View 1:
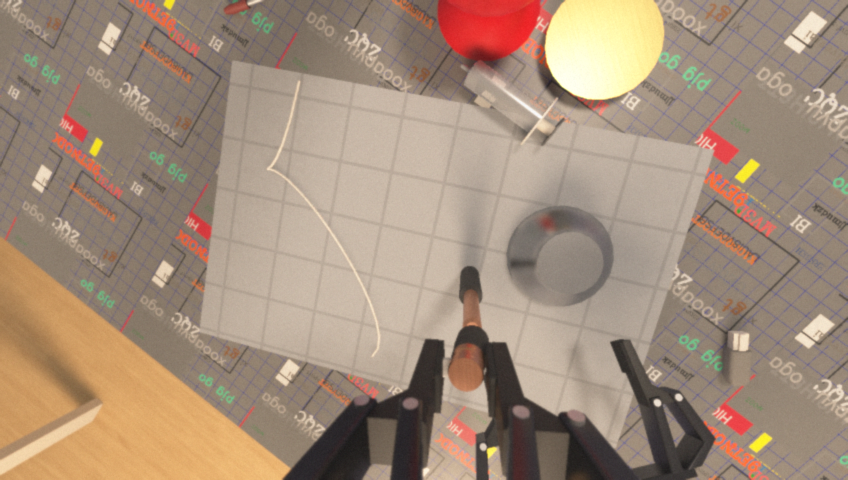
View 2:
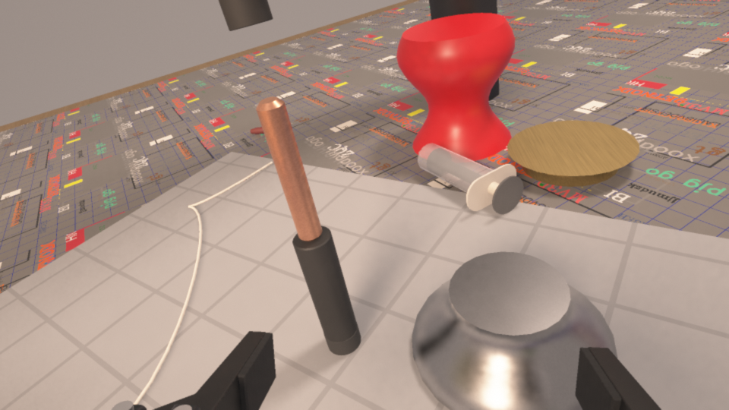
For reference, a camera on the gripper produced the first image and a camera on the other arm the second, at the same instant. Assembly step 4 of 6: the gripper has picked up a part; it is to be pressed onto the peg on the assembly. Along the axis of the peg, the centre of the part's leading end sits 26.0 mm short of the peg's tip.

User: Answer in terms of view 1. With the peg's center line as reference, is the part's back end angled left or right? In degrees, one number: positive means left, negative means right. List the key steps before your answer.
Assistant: Leading end at [472, 340]
30 mm back along its center line: [467, 365]
If it were straight, that would be at [474, 372]
The difference has a component of 6.8 px left
At about 2.53 px/mm, that's 6.8 / 2.53 = 2.7 mm
Its back end leans asin(2.7 / 30) = 5° that way, so its leading end points right
So: +5
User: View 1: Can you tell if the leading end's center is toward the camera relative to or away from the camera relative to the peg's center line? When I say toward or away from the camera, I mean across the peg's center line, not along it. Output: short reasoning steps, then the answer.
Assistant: View 1: leading end at [472, 340], peg at [472, 328]
View 2: leading end at [251, 25], peg at [268, 100]
Let g be the gap along the axis, d the offset away from view 1's camera, and s the offset to the right in view 1
s ≈ 0.0 mm
In view 1 it looks 6.0 mm out along the axis: 0.37 g + 0.93 d = 6.0
In view 2 it looks 25.8 mm out along the axis: 0.96 g - 0.23 d - 0.16 s = 25.8
Solving: g = 25.9 mm, d = -3.9 mm
So: toward
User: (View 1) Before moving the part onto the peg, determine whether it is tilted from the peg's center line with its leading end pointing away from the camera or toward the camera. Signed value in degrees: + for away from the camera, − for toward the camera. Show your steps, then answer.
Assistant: If it were straight, the part would be seen about 24° from end-on
It's seen about 19° from end-on
Its back end leans 24 - 19 = 5° toward the camera, so its leading end points away from the camera
So: +5
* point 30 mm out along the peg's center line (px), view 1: [473, 352]
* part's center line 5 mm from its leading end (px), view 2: [246, 10]
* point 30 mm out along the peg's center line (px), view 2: [241, 15]
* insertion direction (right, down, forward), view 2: [0.18, 0.82, 0.54]
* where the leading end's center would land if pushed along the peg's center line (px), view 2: [273, 96]
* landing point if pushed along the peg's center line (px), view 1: [471, 321]
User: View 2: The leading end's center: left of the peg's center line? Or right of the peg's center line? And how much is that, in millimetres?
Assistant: right, 2.1 mm
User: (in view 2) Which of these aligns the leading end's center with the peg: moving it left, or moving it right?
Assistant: left
